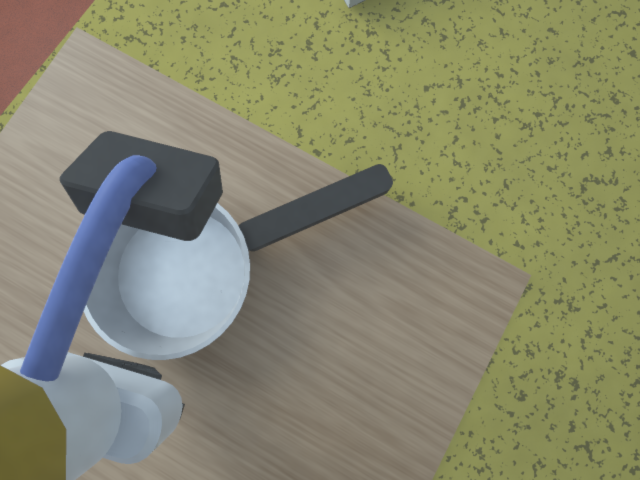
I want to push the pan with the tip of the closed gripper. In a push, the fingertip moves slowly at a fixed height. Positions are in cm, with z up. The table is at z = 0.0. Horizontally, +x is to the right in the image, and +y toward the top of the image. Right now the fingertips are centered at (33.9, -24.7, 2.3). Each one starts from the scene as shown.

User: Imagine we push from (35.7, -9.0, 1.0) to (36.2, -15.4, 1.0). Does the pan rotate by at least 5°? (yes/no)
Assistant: no

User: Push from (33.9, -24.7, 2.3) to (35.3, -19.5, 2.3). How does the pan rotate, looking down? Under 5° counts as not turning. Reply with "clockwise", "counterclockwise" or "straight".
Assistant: straight

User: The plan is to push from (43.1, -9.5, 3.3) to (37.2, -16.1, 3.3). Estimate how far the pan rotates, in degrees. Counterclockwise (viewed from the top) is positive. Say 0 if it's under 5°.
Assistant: 0

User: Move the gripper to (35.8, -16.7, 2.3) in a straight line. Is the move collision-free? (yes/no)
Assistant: no

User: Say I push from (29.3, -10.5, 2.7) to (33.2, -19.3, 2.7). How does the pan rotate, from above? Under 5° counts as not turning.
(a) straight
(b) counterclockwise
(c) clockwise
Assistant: b

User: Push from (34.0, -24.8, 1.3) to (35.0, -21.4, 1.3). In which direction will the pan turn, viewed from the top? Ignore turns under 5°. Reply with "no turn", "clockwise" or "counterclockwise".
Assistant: no turn
